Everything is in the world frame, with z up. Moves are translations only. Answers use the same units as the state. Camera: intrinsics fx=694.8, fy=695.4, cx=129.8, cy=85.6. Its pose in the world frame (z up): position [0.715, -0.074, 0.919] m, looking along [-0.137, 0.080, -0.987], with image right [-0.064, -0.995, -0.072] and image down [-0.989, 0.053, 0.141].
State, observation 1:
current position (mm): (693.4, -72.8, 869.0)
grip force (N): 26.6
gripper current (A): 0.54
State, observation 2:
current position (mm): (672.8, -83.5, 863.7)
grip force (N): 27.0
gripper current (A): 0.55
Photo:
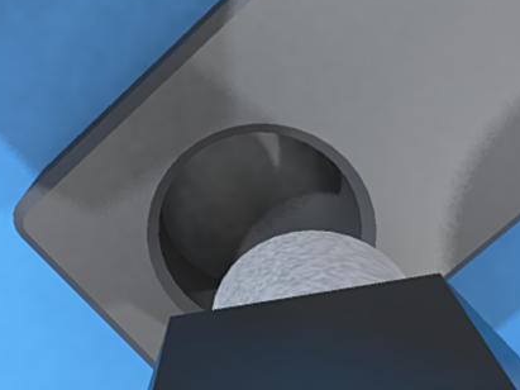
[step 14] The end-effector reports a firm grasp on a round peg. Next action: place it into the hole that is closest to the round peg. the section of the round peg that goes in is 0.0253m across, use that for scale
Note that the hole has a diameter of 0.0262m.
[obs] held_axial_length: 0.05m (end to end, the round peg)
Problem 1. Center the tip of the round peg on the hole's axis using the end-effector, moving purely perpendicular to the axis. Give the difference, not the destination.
(10.3, 5.7, 0.0)
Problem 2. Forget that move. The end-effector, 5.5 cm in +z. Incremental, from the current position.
(0.0, 0.0, 55.0)
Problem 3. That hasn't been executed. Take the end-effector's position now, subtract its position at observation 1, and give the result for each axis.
(-20.6, -10.7, -5.3)
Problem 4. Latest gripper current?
0.55 A
